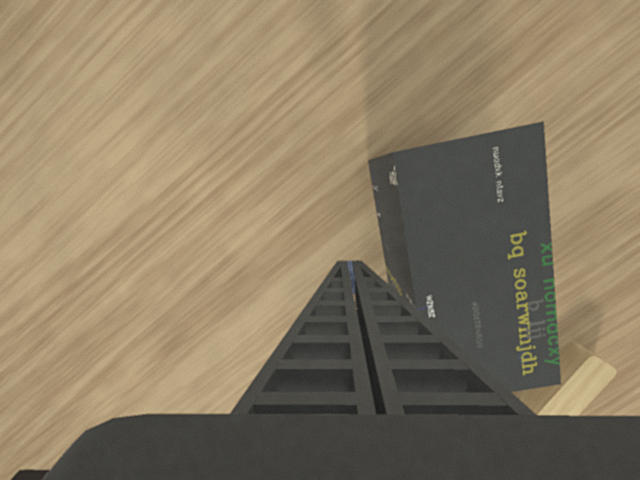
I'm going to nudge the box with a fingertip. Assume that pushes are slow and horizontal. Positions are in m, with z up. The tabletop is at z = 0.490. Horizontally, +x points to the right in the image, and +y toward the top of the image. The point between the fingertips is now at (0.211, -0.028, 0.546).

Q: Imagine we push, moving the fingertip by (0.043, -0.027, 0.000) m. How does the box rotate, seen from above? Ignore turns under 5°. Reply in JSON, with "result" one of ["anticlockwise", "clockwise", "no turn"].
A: {"result": "anticlockwise"}

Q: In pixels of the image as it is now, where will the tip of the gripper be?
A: (432, 317)

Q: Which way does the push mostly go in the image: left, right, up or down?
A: right

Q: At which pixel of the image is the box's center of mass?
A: (447, 252)
